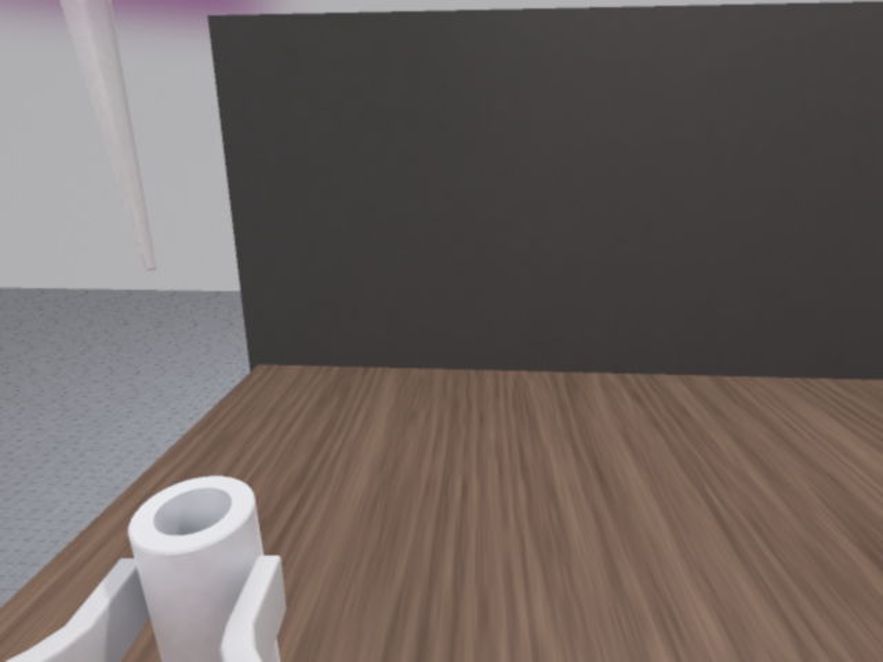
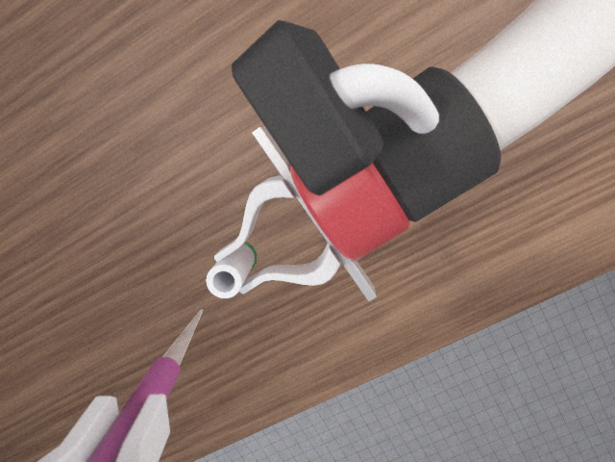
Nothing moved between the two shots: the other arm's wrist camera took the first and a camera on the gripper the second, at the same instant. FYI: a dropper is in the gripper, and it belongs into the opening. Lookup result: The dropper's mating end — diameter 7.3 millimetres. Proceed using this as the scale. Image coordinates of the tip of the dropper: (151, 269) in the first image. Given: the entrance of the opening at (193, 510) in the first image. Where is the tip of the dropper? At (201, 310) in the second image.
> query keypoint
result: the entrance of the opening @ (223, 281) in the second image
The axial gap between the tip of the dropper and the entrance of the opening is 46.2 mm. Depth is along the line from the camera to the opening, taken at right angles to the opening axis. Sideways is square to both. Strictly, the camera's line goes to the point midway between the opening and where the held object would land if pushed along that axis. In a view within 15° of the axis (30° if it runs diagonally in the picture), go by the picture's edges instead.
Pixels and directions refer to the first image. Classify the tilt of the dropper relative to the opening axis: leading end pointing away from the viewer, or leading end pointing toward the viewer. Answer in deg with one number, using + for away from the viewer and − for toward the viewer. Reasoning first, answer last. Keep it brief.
Leading end at (151, 269)
30 mm back along its center line: (98, 50)
If it were straight, that would be at (107, 52)
The difference has a component of 1.2 px toward the viewer
At about 0.96 px/mm, that's 1.2 / 0.96 = 1.2 mm
Its tail end leans asin(1.2 / 30) = 2° that way, so its leading end points away from the viewer
Answer: 2
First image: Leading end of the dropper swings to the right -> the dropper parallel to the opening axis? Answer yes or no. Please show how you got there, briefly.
Leading end at (151, 269)
30 mm back along its center line: (98, 50)
If it were straight, that would be at (107, 52)
The difference has a component of 9.2 px to the left
At about 8.7 px/mm, that's 9.2 / 8.7 = 1.1 mm
Its tail end leans asin(1.1 / 30) = 2° that way, so its leading end points to the right
Answer: no
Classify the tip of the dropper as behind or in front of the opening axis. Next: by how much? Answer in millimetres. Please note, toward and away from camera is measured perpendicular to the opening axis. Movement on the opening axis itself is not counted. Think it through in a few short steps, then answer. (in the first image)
The first image: leading end at (151, 269), opening at (193, 510)
The second image: leading end at (201, 310), opening at (223, 281)
Let g be the gap along the axis, d the offset away from the first image's camera, and s the offset to the right in the first image
s ≈ 1.0 mm
In the first image it looks 36.7 mm out along the axis: 0.82 g + 0.57 d = 36.7
In the second image it looks 16.9 mm out along the axis: 0.4 g + 0.91 d + 0.12 s = 16.9
Solving: g = 46.0 mm, d = -1.8 mm
Answer: in front, 1.8 mm
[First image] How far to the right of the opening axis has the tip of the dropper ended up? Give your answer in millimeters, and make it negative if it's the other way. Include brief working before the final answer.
Leading end at (151, 269), opening at (193, 510)
Gap along the axis ≈ 46.2 mm
Pushed straight in, it lands at (200, 514)
Its miss has a component of 6.1 px to the right
Scale that way ≈ 6.09 px/mm
Offset = 6.1 / 6.09 = 1.0 mm
Answer: 1.0
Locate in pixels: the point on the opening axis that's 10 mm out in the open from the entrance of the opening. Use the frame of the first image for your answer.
(184, 464)
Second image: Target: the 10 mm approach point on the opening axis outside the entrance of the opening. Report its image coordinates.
(219, 287)
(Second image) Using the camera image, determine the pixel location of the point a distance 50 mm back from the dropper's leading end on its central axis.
(167, 367)
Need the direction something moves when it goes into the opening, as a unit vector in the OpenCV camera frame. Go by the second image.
[0.02, -0.21, 0.98]
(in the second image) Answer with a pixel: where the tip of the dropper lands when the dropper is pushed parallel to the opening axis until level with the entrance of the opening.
(223, 278)
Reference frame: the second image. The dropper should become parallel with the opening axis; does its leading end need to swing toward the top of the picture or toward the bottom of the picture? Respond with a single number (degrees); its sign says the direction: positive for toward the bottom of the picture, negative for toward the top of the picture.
-1
